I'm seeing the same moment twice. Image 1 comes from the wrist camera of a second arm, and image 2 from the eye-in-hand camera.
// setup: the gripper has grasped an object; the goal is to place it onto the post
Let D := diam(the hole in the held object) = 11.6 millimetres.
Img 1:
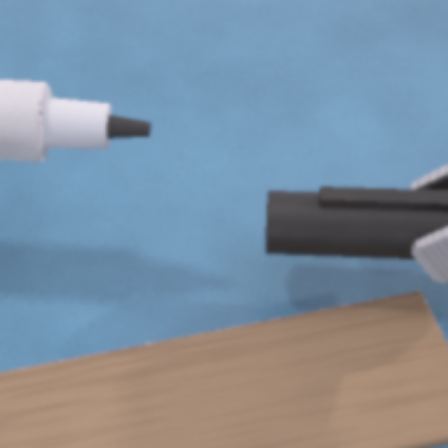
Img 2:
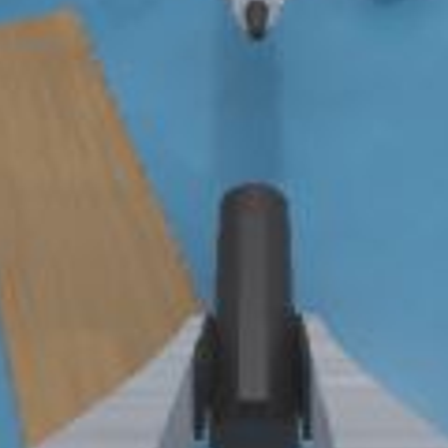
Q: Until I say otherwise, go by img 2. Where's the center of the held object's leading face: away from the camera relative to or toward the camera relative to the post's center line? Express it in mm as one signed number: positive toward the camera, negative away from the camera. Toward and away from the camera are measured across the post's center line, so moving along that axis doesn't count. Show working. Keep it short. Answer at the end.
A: Img 2: leading end at (254, 209), post at (256, 34)
Img 1: leading end at (266, 222), post at (150, 129)
Let g be the gap along the axis, d the offset away from img 2's camera, and s the offset to the right in img 2
s ≈ -0.9 mm
In img 2 it looks 34.6 mm out along the axis: 0.53 g + 0.85 d = 34.6
In img 1 it looks 27.9 mm out along the axis: 1.0 g + 0.06 d + 0.07 s = 27.9
Solving: g = 26.5 mm, d = 24.2 mm
Answer: -24.2
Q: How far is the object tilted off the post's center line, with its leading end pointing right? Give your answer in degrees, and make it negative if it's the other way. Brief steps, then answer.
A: Leading end at (254, 209)
50 mm back along its center line: (253, 404)
If it were straight, that would be at (255, 412)
The difference has a component of 1.1 px left
At about 5.97 px/mm, that's 1.1 / 5.97 = 0.2 mm
Its rear end leans asin(0.2 / 50) = 0° that way
Answer: 0
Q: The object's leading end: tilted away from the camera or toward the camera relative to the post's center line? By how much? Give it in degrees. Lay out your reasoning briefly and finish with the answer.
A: If it were straight, the object would be seen about 43° from end-on
It's seen about 40° from end-on
Its rear end leans 43 - 40 = 3° toward the camera, so its leading end points away from the camera
Answer: 3° away
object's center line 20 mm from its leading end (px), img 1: (354, 225)
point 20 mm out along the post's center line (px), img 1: (241, 135)
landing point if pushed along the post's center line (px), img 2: (253, 129)
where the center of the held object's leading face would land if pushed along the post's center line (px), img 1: (150, 214)
